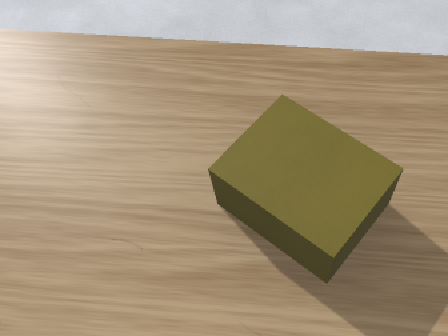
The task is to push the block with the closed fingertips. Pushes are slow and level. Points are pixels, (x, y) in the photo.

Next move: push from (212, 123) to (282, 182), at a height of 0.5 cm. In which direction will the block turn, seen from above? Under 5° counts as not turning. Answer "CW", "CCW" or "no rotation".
no rotation
